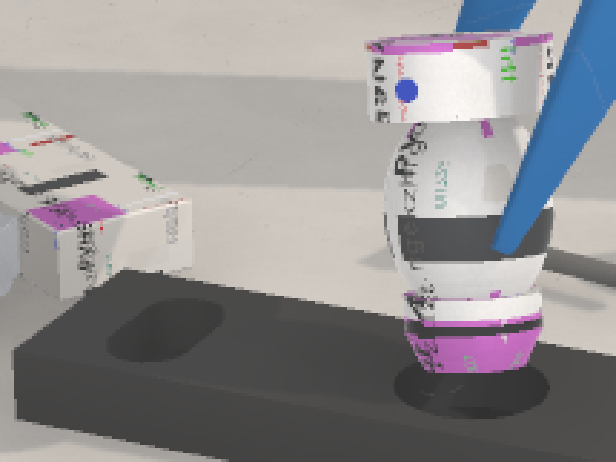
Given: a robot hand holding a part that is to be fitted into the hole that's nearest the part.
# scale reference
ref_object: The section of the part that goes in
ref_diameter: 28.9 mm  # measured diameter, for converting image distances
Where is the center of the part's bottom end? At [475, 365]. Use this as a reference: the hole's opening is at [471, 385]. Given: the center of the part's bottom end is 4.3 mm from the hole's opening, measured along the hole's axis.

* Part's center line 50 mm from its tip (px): [464, 127]
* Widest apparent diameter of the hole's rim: 156 px
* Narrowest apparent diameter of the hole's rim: 66 px
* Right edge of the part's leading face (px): [526, 363]
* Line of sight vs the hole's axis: 65°
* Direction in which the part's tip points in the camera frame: [0.04, 0.99, 0.14]
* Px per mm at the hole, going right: 4.8
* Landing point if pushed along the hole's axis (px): [475, 384]
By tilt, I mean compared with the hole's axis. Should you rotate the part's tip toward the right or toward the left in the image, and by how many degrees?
Toward the left, 4°
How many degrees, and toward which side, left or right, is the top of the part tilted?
4 degrees, left
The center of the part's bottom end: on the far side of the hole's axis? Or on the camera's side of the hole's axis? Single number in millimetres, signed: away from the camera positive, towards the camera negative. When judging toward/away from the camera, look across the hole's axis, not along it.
0.8
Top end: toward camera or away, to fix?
toward
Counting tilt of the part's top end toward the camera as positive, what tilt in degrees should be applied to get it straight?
16°
